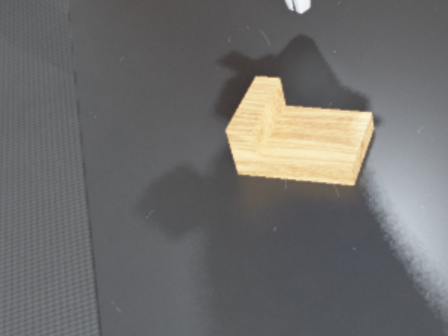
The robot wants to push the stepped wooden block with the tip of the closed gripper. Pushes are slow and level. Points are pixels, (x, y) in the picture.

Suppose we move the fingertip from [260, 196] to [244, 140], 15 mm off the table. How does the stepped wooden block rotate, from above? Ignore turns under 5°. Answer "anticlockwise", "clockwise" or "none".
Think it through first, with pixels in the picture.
In the picture, it goes mostly up.
The center of mass is at [293, 136].
The push's line passes left of the center of mass.
Pushing up, left of the center of mass, turns it clockwise.
Answer: clockwise
